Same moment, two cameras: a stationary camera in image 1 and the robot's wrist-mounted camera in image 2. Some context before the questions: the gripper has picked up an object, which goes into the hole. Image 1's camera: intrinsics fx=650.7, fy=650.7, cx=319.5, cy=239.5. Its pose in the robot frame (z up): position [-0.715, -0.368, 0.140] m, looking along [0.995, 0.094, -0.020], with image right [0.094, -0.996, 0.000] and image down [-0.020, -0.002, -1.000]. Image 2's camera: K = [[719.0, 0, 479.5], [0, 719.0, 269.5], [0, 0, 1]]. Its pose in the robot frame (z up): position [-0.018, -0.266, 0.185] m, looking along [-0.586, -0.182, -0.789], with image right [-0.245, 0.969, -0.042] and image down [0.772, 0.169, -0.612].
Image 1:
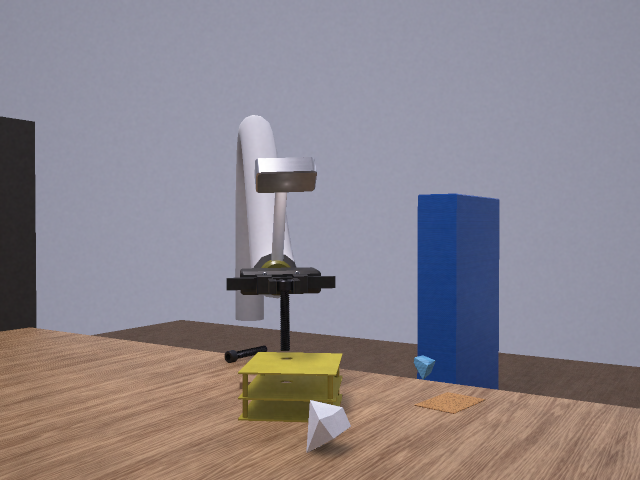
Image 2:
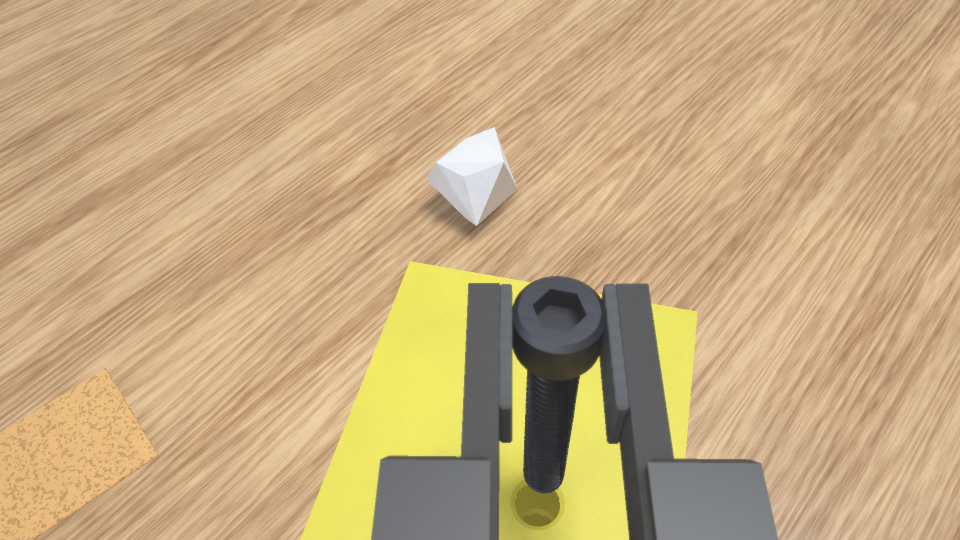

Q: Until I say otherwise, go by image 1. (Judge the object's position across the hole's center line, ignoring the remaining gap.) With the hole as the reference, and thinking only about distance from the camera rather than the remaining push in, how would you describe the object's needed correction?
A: Further from the camera
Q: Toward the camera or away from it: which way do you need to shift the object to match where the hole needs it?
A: Away
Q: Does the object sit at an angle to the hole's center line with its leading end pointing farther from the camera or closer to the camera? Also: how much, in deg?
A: 0 degrees
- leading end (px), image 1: [285, 350]
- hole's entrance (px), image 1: [286, 358]
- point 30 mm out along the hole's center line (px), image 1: [286, 327]
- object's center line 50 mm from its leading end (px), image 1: [284, 299]
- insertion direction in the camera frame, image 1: [0.00, 1.00, 0.02]
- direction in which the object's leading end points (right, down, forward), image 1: [0.01, 1.00, 0.02]
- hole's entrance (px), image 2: [537, 502]
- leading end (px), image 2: [543, 474]
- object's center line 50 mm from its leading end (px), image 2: [553, 368]
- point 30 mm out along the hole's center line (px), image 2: [540, 452]
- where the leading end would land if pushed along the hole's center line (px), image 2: [542, 487]
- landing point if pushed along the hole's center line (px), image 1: [285, 359]
